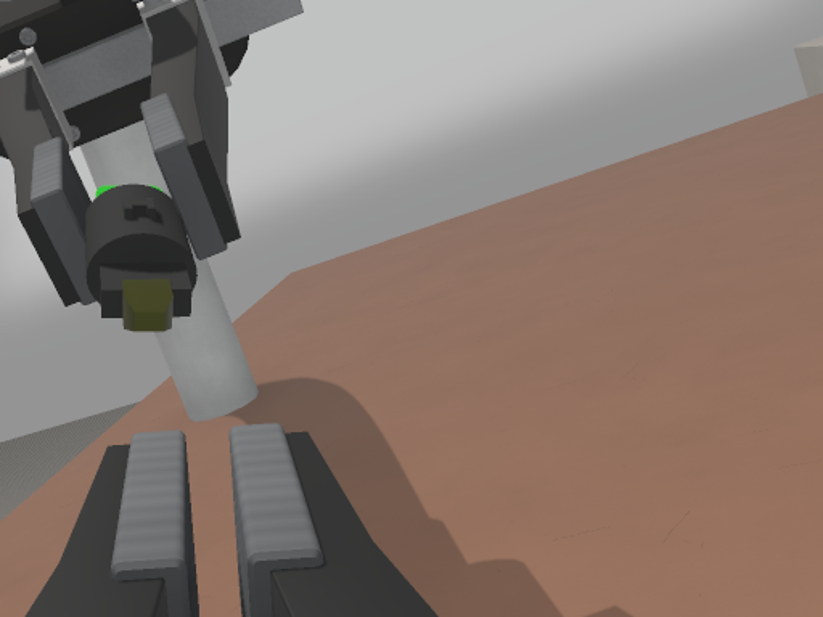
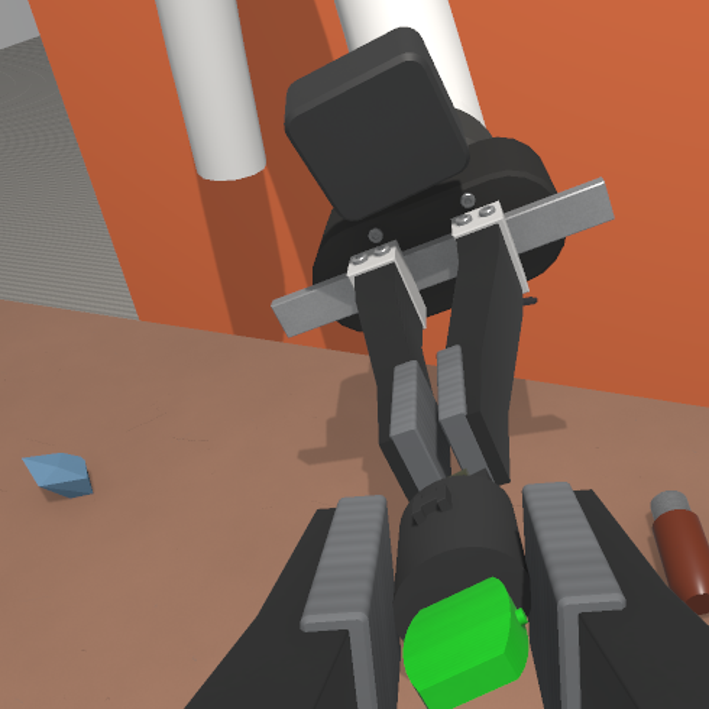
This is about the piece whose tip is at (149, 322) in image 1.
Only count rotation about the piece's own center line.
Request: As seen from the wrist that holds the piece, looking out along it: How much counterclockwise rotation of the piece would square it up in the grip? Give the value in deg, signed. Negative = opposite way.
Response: -23
